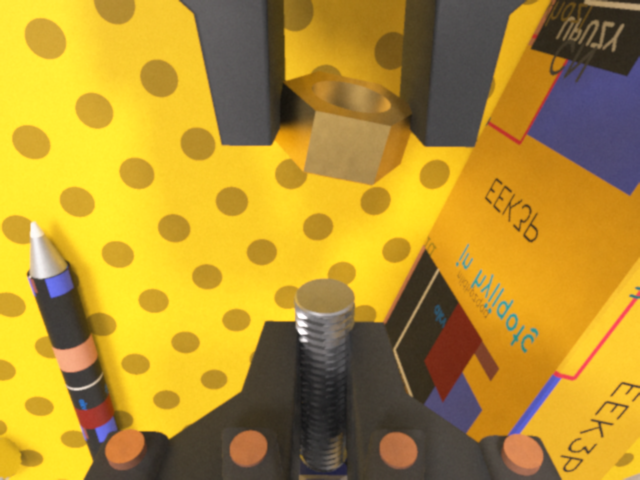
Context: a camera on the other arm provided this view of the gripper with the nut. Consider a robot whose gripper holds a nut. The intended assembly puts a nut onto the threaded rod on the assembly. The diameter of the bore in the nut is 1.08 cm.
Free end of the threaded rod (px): [324, 295]
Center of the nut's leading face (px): [337, 153]
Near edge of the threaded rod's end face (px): [324, 314]
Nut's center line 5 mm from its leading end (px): [345, 120]
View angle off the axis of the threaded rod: 52 deg
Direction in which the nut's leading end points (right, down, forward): [-0.20, 0.80, 0.56]
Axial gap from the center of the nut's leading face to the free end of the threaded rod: 22.3 mm
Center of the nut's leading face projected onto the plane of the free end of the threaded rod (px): [334, 280]
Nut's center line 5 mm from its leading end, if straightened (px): [338, 119]
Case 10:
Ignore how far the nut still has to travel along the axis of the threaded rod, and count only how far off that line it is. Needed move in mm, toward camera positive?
4.0 mm
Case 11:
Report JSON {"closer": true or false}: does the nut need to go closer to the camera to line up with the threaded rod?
{"closer": true}
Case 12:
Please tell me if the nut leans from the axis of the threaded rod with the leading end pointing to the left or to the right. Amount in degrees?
Left, 12 deg
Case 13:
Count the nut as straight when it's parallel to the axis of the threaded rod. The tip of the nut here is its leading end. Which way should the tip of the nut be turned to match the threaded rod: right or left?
Right
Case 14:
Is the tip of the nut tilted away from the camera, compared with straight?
Yes
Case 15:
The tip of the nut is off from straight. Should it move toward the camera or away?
toward
